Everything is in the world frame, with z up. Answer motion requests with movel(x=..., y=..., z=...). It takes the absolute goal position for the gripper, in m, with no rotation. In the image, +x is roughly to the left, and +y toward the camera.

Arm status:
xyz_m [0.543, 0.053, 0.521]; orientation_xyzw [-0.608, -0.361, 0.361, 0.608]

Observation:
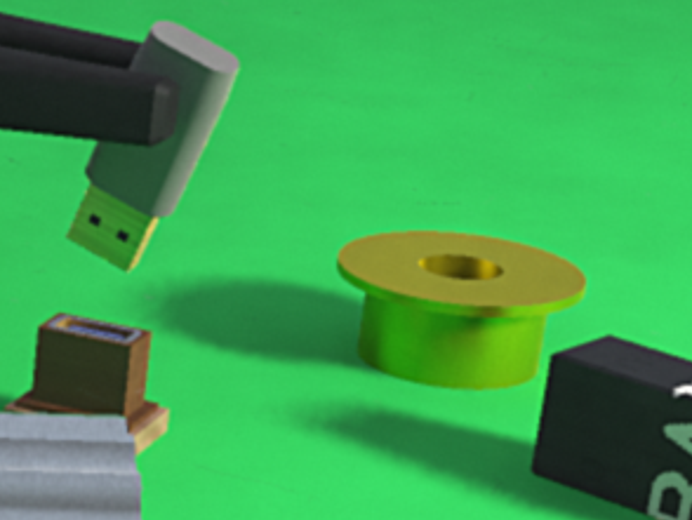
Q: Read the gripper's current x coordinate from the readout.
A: 0.543 m
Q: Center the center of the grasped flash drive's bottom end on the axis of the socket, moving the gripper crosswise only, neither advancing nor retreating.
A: movel(x=0.543, y=0.053, z=0.521)
